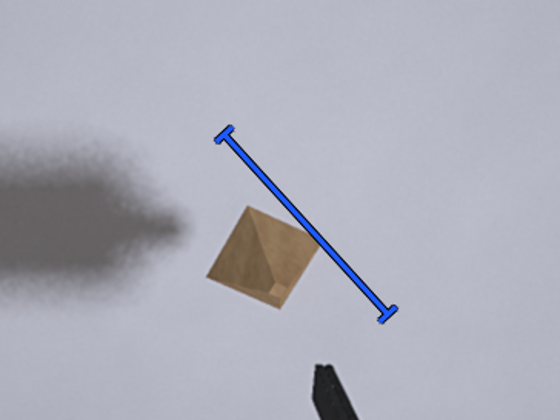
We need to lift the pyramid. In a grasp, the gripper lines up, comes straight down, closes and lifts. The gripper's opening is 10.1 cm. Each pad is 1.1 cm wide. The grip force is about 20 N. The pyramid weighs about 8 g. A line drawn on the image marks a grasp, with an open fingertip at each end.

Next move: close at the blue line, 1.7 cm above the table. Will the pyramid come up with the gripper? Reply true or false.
false
